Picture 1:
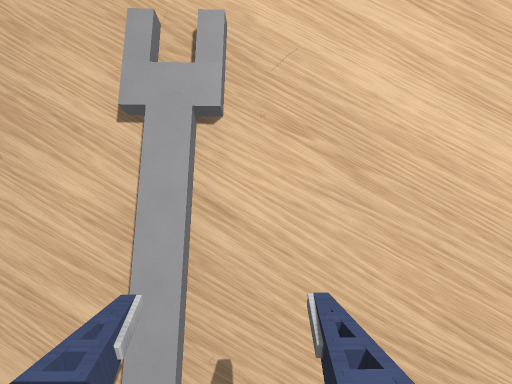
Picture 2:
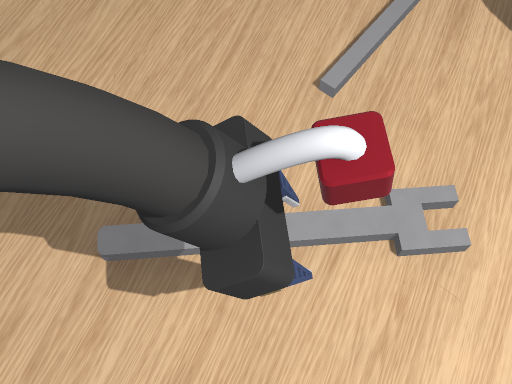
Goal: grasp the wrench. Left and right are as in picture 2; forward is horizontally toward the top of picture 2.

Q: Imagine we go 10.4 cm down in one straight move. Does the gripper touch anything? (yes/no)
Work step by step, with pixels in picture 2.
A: Path of the gripper's tip: (302, 237) to (289, 284)
Height above the table: 9.4 cm to -1.0 cm
After 8.0 cm, a finger hits the wrench at (281, 241).
Answer: yes
